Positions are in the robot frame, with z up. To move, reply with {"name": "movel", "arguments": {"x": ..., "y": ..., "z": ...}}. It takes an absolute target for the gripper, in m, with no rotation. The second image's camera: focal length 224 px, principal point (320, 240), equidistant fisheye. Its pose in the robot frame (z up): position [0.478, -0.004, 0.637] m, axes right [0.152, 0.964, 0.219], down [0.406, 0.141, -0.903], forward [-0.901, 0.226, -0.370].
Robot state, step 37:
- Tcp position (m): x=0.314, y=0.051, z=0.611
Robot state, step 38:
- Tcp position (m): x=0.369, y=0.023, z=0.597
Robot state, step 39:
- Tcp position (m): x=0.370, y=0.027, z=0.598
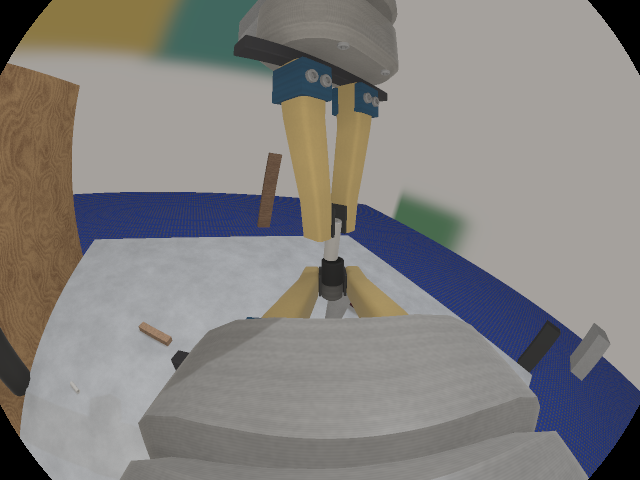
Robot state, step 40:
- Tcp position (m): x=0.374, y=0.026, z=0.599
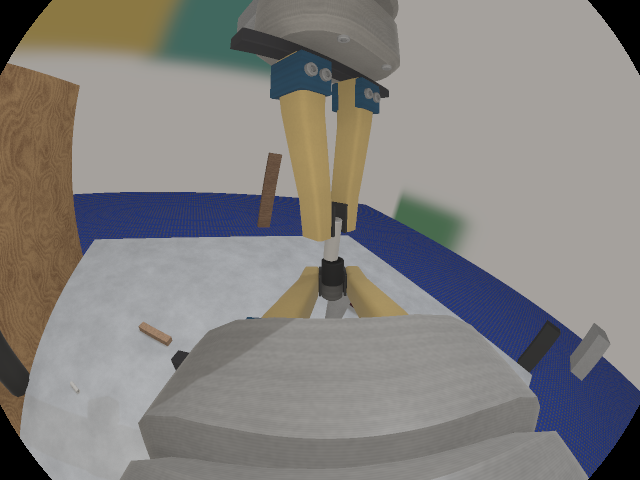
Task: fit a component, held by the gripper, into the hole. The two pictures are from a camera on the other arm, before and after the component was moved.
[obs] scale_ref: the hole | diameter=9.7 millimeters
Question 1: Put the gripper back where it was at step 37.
{"name": "movel", "arguments": {"x": 0.314, "y": 0.051, "z": 0.611}}

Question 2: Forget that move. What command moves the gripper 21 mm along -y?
{"name": "movel", "arguments": {"x": 0.374, "y": 0.005, "z": 0.599}}
